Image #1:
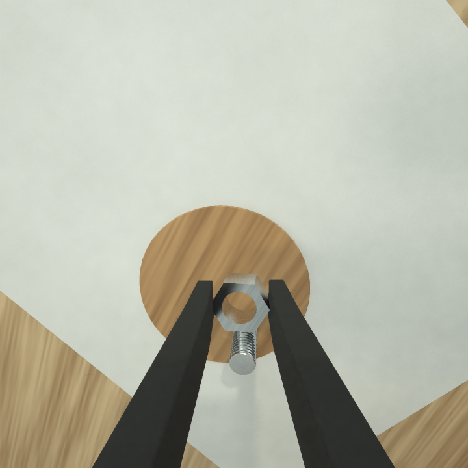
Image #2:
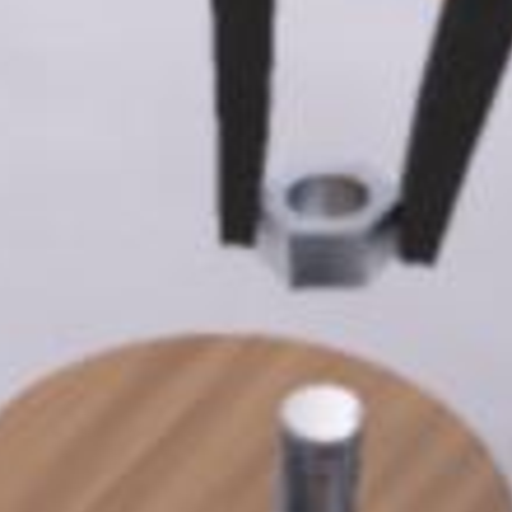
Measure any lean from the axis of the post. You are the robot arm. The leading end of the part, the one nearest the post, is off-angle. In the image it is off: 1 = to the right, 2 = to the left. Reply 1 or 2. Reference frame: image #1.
1
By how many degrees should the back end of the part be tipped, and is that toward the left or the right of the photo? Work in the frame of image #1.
4°, toward the right.
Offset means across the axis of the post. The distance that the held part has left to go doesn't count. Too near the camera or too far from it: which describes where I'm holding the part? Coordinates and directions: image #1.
Too near the camera.
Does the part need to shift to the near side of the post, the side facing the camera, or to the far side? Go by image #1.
far
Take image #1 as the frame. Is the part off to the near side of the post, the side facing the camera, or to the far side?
near
